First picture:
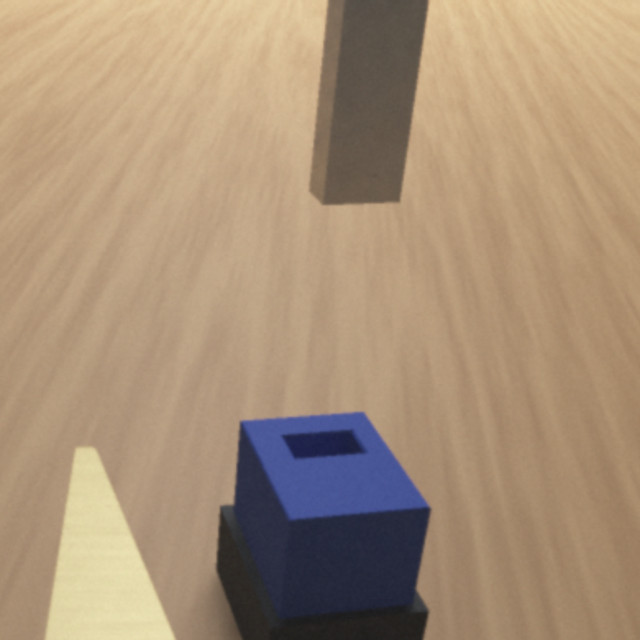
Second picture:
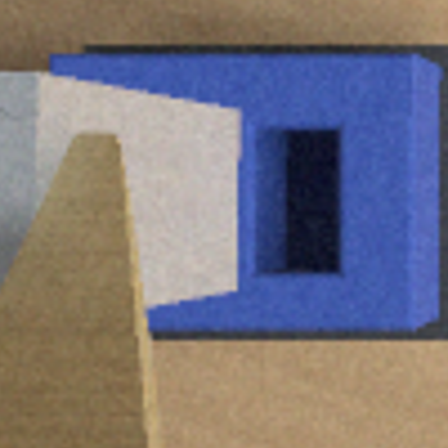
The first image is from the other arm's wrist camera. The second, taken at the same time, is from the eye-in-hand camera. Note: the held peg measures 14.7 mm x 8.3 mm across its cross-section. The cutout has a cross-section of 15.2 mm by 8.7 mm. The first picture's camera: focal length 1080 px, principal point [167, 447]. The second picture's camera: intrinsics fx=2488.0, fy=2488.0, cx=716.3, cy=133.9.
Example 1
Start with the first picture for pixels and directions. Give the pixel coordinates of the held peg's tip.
[353, 196]
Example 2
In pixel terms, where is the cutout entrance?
[324, 443]
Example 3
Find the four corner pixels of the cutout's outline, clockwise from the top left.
[283, 435], [351, 430], [365, 452], [295, 457]
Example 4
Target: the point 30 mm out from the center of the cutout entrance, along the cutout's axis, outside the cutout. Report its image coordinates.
[340, 312]
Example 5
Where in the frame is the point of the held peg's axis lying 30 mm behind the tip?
[374, 24]
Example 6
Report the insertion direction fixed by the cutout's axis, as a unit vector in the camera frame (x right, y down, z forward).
[-0.03, 0.85, 0.53]
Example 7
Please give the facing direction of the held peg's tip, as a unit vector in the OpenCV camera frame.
[-0.03, 0.85, 0.53]
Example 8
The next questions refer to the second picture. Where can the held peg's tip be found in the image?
[187, 200]
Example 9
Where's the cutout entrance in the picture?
[295, 200]
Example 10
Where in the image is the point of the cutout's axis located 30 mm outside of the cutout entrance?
[239, 200]
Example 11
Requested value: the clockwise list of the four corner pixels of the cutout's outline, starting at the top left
[253, 126], [337, 126], [337, 273], [252, 273]
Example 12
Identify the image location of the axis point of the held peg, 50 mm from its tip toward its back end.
[15, 200]
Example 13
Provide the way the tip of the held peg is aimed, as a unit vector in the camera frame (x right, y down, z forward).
[0.00, 0.03, 1.00]
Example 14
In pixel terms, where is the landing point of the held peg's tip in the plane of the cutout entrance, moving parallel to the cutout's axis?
[297, 199]
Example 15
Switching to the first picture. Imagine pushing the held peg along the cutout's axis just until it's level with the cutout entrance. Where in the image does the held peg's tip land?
[323, 443]
